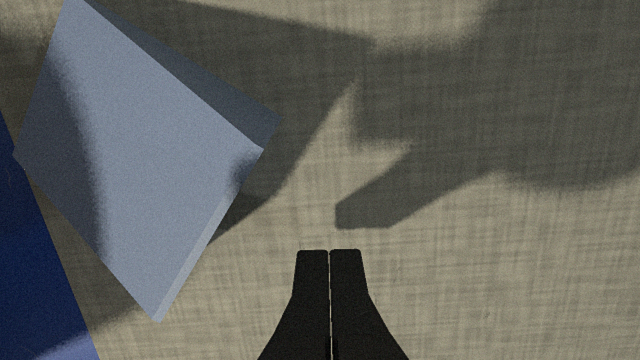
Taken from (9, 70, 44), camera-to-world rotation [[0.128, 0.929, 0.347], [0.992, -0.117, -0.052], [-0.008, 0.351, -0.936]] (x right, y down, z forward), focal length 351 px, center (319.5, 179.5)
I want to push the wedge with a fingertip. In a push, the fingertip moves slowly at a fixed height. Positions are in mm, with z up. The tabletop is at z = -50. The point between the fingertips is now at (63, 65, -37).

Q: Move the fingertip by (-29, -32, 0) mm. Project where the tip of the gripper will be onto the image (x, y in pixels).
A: (184, 175)

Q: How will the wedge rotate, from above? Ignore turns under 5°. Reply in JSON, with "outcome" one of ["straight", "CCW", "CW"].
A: {"outcome": "straight"}

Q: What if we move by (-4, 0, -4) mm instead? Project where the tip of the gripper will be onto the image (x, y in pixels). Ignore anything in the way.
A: (327, 241)

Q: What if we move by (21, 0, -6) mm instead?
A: (336, 307)

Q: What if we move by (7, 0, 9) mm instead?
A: (332, 305)
